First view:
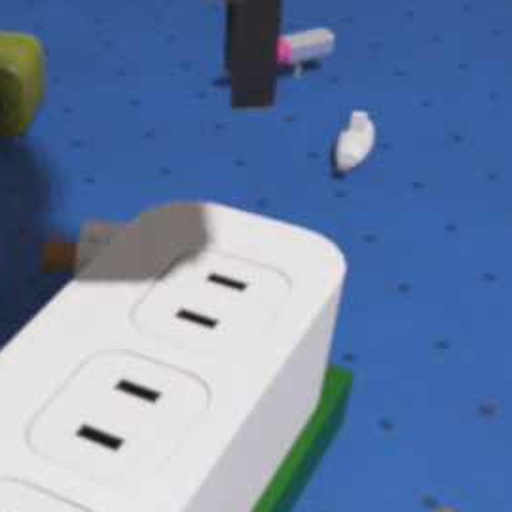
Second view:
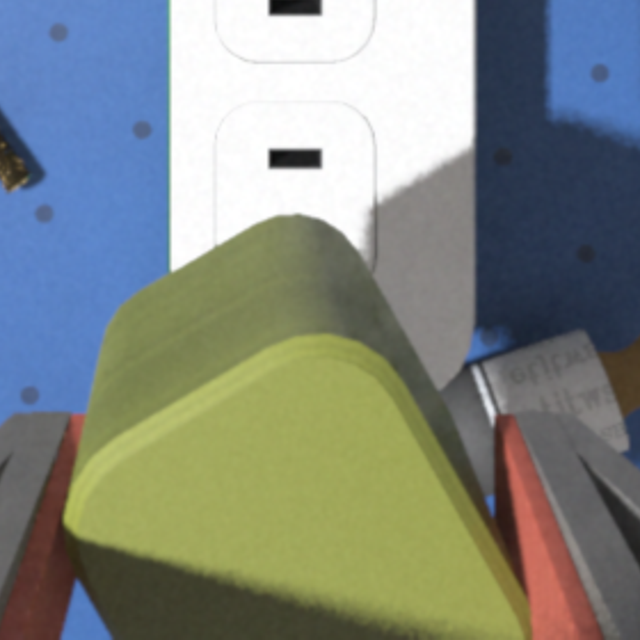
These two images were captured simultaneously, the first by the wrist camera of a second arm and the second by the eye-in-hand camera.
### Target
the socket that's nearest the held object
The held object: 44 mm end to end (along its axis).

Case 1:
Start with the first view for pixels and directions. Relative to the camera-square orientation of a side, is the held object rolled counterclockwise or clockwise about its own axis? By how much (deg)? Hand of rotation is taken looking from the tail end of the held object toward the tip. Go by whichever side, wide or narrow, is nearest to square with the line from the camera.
Counterclockwise, 7°
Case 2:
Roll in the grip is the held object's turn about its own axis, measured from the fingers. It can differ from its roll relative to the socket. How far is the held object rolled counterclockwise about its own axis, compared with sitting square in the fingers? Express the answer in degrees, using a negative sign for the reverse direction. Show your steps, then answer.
Across its tip, its midline runs from (226, 90) to (269, 88)
Square in the fingers, that would run from (228, 85) to (267, 92)
So it's rolled about 29° counterclockwise
Answer: 29
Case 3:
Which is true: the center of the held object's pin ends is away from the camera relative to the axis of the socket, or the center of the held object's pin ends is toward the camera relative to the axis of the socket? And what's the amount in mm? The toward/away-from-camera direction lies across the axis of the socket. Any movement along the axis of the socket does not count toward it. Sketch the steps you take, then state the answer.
The first view: tip at (247, 89), socket at (212, 299)
The second view: tip at (270, 311), socket at (295, 201)
Let g be the gap along the axis, d the offset away from the first view's camera, and s the offset to the right in the first view
s ≈ 2.7 mm
In the first view it looks 31.6 mm out along the axis: 0.8 g + 0.6 d - 0.01 s = 31.6
In the second view it looks 10.9 mm out along the axis: 0.32 g + 0.91 d + 0.27 s = 10.9
Solving: g = 42.3 mm, d = -3.7 mm
Answer: Toward, 3.7 mm
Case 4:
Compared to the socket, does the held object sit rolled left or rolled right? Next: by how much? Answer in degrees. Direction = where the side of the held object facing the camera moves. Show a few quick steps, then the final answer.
Across its tip, its midline runs from (226, 90) to (269, 88)
Matched to the socket, that would run from (228, 85) to (267, 92)
So it's rolled about 29° right
Answer: Right, 29°
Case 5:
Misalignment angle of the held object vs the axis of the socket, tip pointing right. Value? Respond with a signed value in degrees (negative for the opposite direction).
2
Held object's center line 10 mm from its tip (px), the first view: (251, 21)
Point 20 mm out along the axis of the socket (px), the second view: (300, 255)
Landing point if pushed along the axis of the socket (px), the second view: (267, 183)
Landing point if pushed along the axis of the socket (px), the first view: (225, 314)
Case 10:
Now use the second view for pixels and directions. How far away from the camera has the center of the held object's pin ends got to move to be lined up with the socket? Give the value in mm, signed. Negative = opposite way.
3.0
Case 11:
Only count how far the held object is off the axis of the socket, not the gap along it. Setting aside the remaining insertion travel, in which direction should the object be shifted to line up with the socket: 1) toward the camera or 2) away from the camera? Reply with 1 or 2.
2
